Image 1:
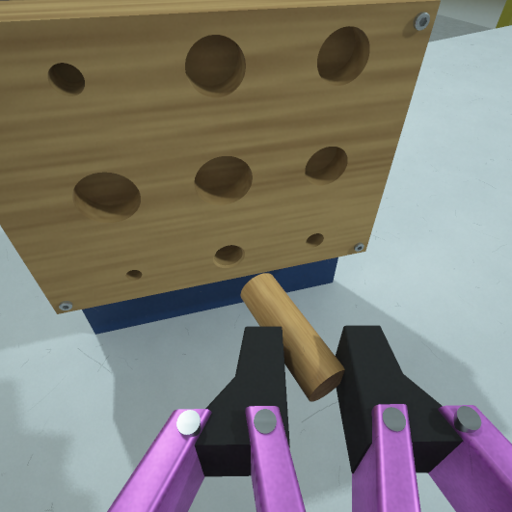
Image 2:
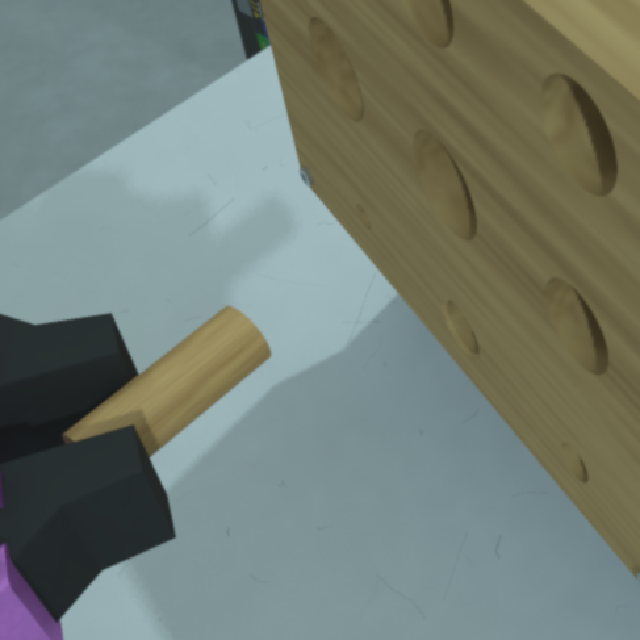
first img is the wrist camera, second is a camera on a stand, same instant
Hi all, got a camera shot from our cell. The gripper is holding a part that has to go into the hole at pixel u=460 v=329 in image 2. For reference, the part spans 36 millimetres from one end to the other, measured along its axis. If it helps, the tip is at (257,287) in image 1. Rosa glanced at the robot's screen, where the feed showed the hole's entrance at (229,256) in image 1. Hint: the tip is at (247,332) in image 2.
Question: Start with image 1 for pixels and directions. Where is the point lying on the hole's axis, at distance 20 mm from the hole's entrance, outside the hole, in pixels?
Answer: (238,291)
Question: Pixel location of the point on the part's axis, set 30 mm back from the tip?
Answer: (315,367)
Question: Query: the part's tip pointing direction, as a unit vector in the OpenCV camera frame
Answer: [-0.51, -0.59, 0.62]
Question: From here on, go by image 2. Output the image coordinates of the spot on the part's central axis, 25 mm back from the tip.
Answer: (137,421)
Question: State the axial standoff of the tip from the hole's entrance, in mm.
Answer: 44.0 mm
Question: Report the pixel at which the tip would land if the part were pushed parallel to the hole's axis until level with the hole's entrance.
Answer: (453,230)
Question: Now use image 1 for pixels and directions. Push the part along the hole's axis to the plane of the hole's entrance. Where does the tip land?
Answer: (229,202)
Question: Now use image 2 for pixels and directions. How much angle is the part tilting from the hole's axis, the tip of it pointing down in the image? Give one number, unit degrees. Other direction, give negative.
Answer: -12
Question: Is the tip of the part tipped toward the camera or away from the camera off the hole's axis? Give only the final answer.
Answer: Away
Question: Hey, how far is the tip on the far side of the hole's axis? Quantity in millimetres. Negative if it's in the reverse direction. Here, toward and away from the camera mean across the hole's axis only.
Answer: -25.8
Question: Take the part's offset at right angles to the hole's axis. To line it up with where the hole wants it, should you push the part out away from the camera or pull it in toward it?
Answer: Push out
